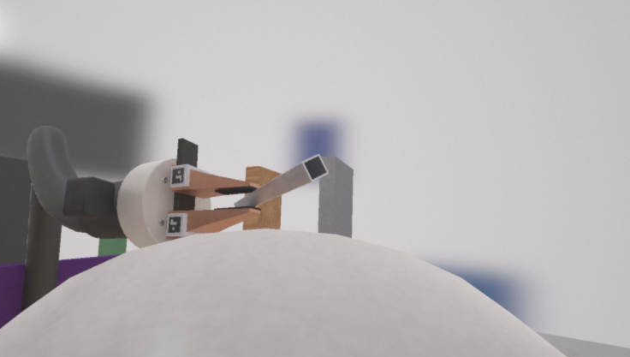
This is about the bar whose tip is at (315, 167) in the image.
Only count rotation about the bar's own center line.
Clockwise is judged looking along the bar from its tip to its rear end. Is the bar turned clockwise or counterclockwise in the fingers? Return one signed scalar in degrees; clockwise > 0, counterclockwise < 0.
-29
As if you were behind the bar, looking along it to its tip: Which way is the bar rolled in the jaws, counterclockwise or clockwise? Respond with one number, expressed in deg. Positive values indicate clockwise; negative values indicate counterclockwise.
29
